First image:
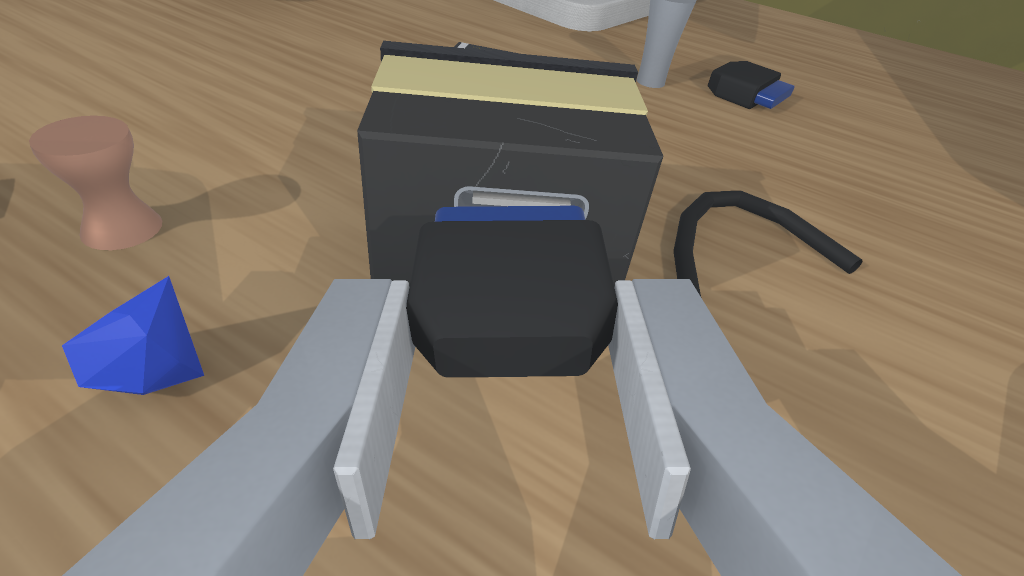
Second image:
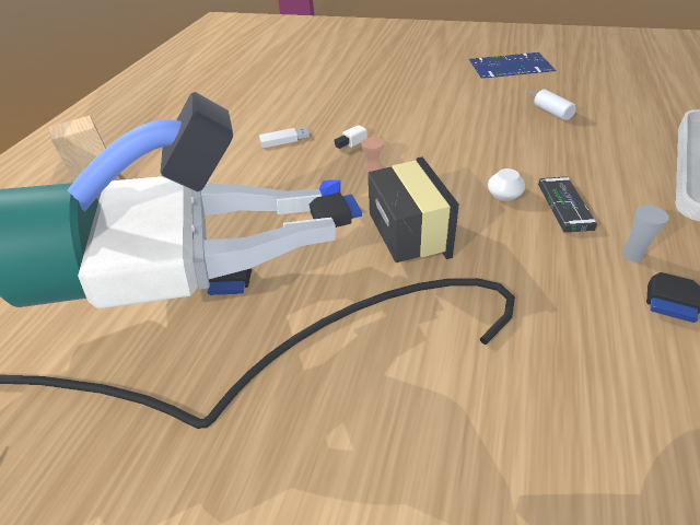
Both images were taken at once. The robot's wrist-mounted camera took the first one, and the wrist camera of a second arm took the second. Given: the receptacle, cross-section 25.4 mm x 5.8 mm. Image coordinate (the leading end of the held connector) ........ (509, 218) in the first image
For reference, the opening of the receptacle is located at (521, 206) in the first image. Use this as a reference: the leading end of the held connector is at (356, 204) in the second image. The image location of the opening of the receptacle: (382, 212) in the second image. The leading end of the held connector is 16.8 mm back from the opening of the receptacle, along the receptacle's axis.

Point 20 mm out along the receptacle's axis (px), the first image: (525, 271)
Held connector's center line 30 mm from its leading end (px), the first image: (512, 353)
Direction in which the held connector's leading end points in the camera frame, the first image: [-0.02, -0.67, 0.74]
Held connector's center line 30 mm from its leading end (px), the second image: (313, 214)
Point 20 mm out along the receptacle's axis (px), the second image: (354, 218)
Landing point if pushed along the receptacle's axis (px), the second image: (380, 199)
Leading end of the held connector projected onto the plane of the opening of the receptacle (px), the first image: (508, 166)
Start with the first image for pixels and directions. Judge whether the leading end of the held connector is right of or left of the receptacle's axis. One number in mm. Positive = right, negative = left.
-2.2
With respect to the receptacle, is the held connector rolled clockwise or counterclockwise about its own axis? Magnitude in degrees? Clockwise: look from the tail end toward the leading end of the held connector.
Counterclockwise, 6°
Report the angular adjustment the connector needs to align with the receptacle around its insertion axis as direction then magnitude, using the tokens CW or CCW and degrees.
CW 6
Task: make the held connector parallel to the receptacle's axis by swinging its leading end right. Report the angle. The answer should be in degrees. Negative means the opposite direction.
0
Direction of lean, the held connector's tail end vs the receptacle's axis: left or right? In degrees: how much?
0°
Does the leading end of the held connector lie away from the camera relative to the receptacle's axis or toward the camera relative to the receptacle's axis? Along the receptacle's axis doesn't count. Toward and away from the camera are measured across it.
Toward
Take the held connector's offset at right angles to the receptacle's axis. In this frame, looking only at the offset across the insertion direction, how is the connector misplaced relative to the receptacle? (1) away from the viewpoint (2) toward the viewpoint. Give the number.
2
